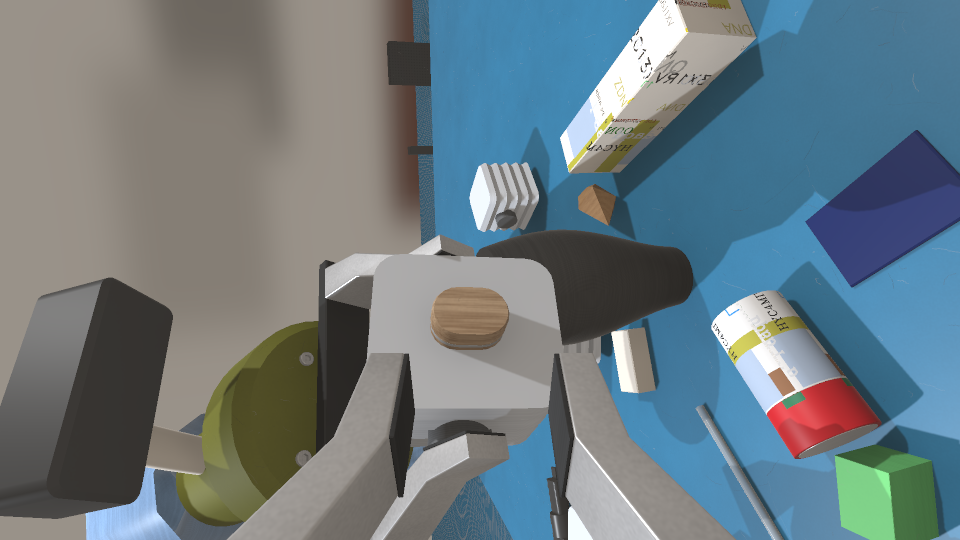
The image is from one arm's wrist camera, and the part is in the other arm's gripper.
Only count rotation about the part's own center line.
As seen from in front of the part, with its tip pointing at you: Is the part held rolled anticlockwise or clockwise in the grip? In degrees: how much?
6.2° clockwise
